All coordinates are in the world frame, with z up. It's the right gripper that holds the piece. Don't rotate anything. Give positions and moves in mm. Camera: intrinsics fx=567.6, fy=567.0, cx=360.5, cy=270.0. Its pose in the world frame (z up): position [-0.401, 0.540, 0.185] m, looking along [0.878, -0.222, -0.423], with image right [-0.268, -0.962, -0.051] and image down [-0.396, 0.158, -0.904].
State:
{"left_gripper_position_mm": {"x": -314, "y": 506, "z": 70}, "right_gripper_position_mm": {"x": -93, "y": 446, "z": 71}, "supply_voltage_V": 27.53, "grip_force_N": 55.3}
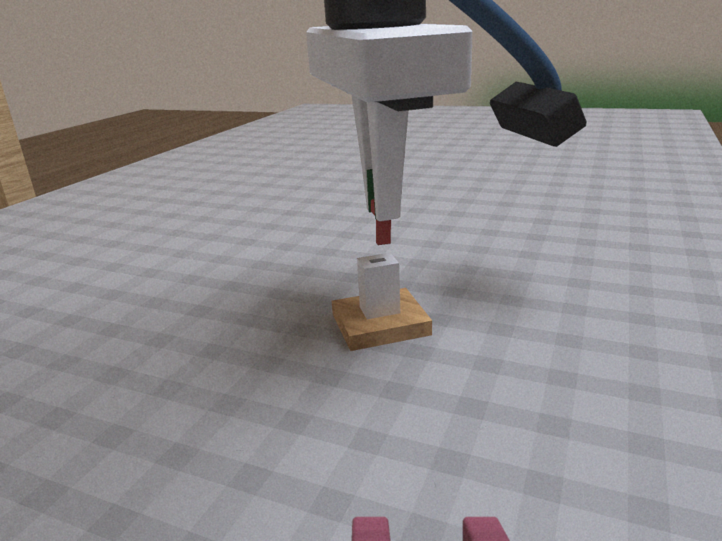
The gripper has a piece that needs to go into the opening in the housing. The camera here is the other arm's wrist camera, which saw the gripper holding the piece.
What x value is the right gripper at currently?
-93 mm

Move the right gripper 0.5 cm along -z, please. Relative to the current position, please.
{"x": 0, "y": 0, "z": -5}
